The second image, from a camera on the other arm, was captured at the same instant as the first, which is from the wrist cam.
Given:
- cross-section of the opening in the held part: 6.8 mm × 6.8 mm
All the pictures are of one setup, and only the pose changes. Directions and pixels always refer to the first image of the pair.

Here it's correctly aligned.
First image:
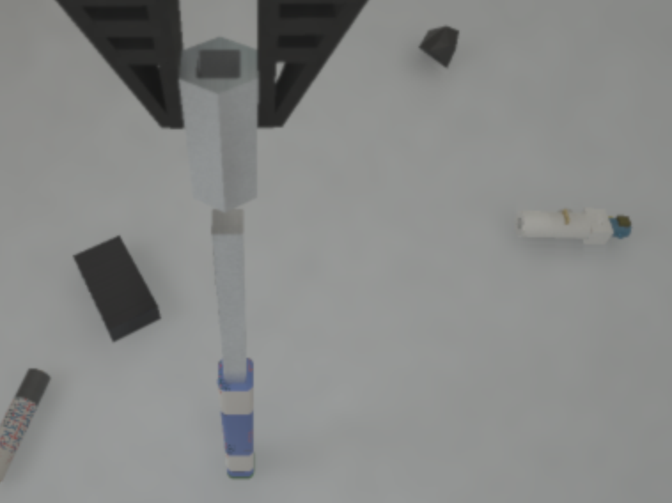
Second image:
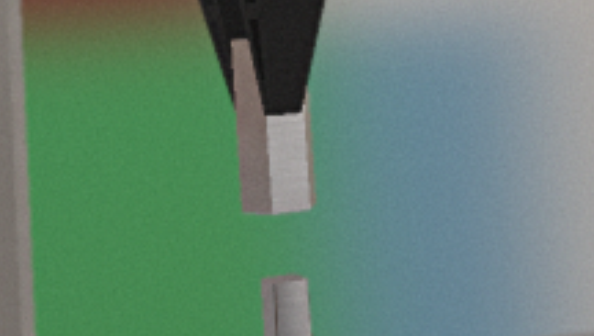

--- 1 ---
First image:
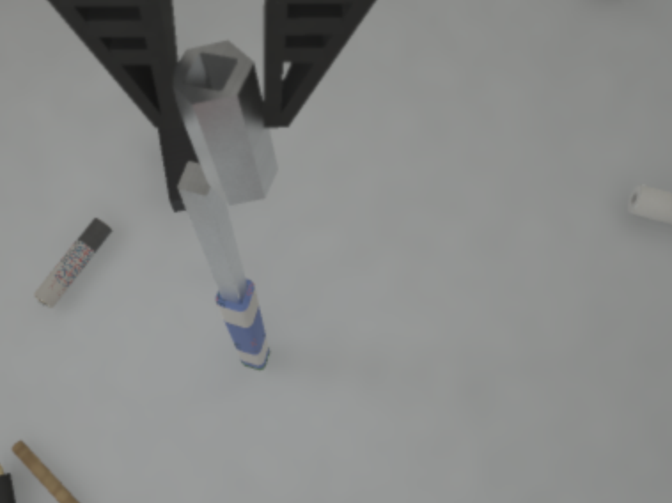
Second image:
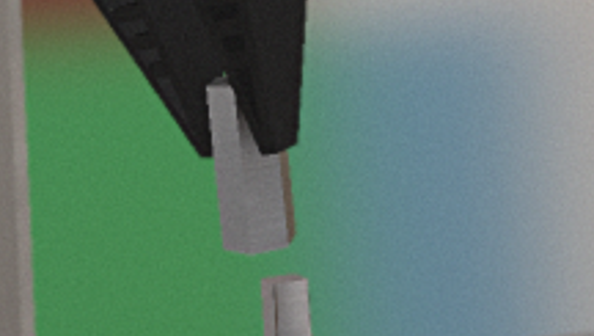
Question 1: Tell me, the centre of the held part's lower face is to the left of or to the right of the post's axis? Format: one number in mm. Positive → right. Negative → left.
8.5
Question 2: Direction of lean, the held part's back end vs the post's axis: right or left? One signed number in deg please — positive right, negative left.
-3
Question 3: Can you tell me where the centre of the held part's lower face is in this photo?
(243, 177)
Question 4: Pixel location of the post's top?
(197, 178)
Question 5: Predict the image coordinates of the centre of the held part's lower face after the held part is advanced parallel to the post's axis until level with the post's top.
(245, 188)

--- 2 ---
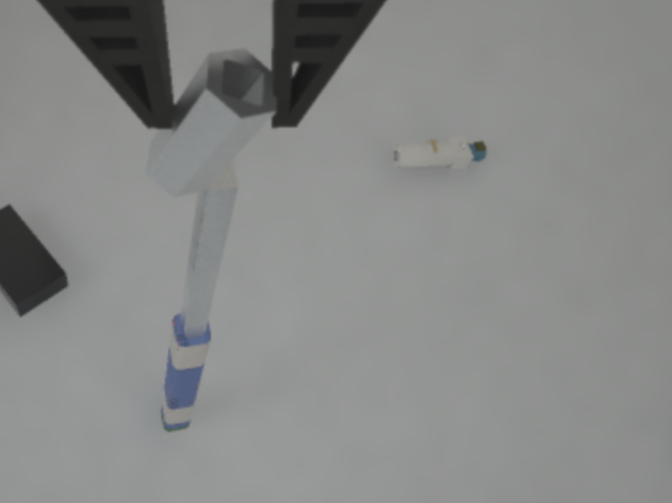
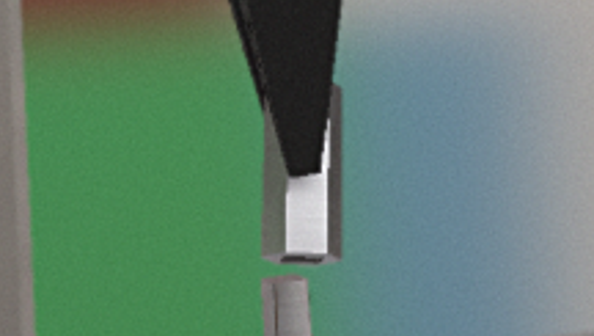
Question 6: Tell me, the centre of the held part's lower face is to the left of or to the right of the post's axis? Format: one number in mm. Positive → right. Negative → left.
-8.3
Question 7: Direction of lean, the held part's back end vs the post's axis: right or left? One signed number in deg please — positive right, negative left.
18
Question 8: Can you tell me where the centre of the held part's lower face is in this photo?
(177, 167)
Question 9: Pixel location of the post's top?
(220, 175)
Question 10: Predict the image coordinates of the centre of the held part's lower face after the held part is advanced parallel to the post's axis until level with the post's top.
(175, 180)

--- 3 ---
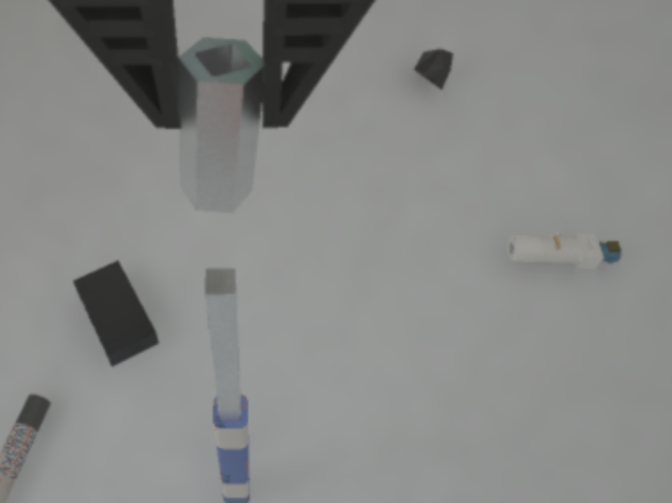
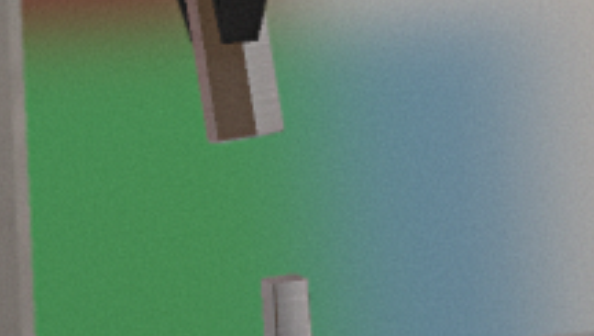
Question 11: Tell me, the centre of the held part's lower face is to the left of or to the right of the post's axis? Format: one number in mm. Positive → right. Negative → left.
0.5
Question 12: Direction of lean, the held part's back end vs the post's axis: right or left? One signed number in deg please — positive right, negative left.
5
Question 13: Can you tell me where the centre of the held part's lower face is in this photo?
(216, 189)
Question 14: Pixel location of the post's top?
(220, 281)
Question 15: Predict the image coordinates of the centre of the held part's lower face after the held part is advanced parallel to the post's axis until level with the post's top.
(221, 260)
